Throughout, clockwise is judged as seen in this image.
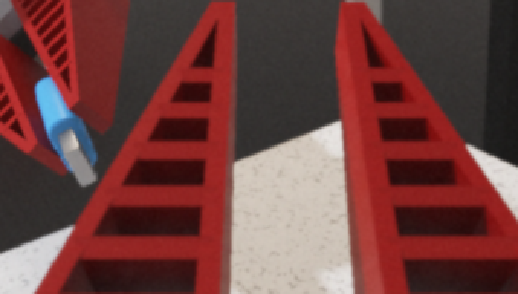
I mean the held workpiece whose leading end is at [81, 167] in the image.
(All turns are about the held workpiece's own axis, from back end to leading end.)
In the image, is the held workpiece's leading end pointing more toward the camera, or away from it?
Toward

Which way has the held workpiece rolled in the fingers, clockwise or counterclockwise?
Clockwise
